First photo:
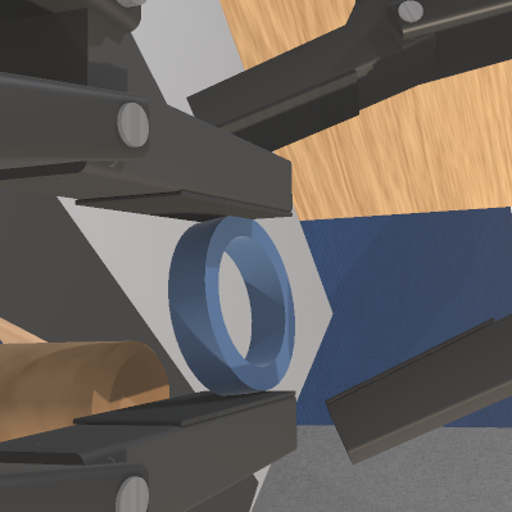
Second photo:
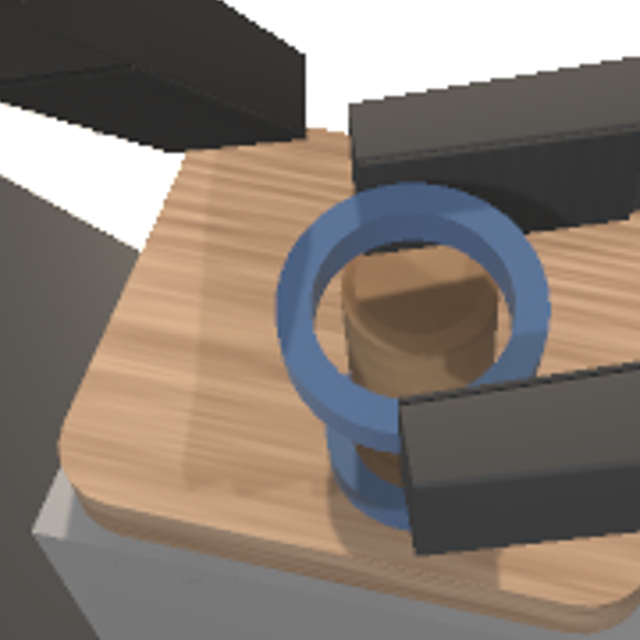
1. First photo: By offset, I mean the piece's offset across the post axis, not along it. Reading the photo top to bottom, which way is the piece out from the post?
Toward the top
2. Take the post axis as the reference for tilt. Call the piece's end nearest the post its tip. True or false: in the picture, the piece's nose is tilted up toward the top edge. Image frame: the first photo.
False
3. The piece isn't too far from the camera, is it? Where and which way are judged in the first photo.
Yes, it is.
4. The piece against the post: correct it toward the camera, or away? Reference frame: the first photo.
toward the camera
